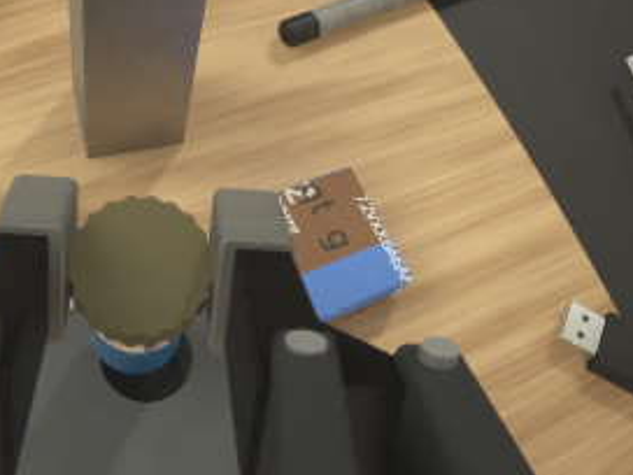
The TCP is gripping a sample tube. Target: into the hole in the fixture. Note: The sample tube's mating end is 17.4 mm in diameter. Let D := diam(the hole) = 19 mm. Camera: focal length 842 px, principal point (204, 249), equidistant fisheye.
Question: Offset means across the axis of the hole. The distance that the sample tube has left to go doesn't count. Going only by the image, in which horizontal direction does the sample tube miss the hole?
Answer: Leftward
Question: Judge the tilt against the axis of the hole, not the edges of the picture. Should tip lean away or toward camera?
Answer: toward
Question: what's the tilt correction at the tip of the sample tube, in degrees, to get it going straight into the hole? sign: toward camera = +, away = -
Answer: +5.3°
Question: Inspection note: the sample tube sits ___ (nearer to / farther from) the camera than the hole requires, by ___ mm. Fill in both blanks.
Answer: Farther from, 3 mm
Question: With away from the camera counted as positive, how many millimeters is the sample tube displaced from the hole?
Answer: 3 mm
